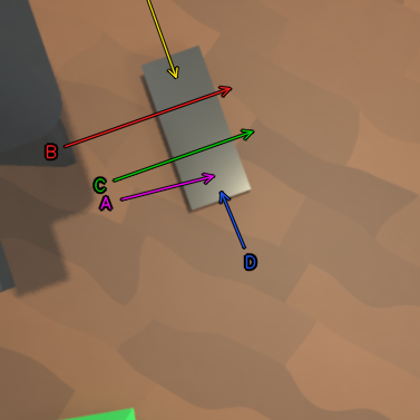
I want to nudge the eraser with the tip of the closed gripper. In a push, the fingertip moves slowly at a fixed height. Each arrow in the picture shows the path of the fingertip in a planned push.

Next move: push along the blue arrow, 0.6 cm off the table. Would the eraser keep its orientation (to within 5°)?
Yes
